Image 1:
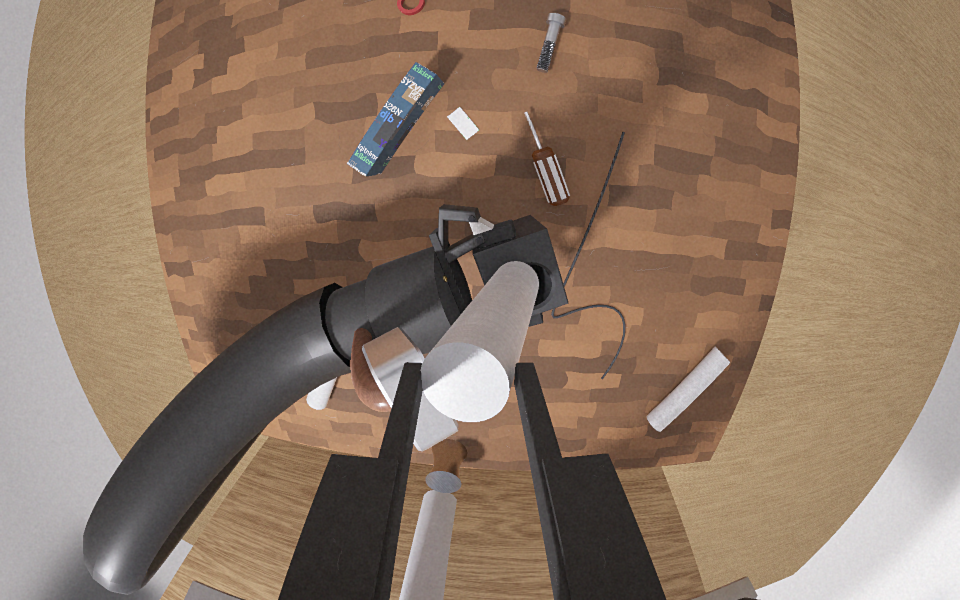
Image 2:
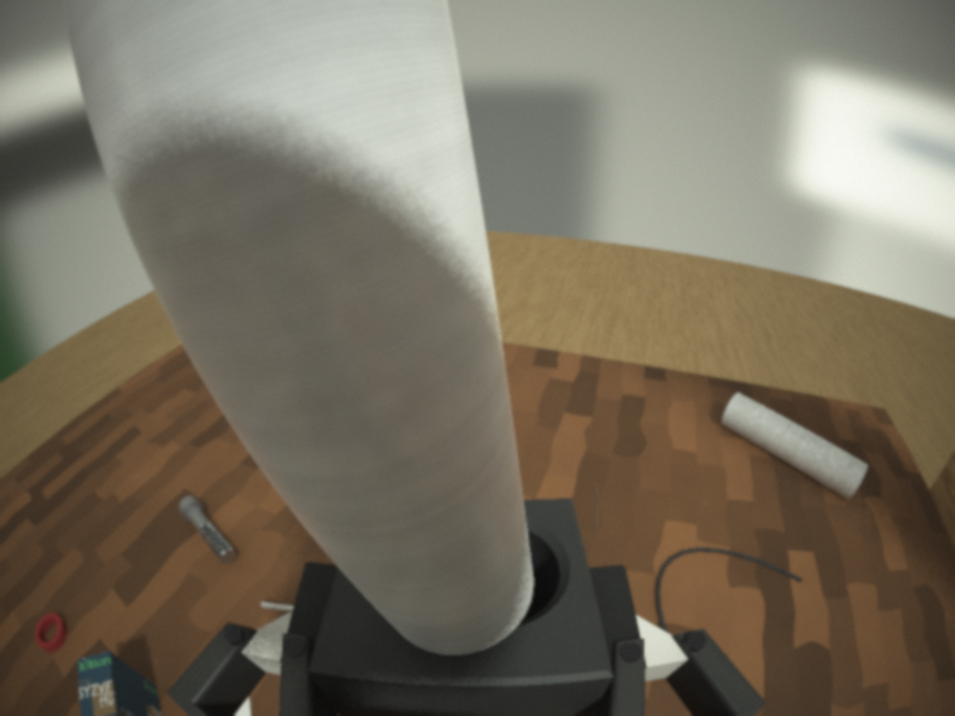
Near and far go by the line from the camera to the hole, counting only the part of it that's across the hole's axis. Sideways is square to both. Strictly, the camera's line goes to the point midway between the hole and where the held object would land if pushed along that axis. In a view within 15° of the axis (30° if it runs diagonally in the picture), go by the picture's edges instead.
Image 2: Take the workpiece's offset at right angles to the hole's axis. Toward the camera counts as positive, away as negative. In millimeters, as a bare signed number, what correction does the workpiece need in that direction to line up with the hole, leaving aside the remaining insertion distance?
-8.5
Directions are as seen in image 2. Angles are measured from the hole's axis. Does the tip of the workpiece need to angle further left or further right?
Further left
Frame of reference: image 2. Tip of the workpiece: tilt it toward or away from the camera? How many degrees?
Toward, 13°
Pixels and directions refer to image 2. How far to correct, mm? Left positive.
-7.3 mm
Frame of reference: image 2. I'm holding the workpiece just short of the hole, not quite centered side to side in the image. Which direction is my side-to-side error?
Leftward.
